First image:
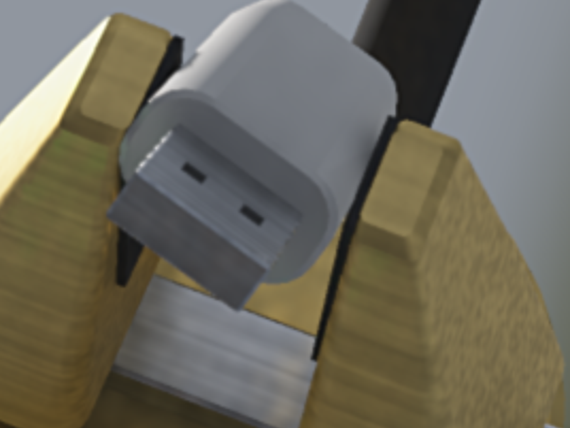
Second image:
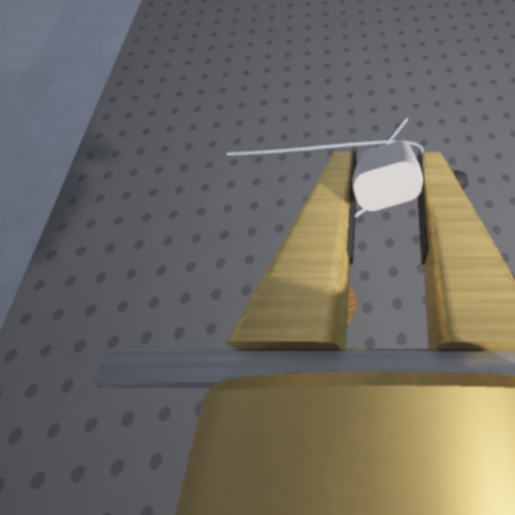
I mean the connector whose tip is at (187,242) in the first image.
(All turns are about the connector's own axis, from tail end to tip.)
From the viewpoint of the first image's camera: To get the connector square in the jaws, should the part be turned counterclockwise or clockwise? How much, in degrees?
16.5° counterclockwise
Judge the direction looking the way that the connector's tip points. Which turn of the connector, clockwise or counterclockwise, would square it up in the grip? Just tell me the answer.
Clockwise
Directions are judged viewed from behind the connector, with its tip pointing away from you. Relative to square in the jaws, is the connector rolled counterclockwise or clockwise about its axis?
Counterclockwise
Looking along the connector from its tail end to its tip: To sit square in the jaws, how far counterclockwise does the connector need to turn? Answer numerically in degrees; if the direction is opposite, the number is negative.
-16.5
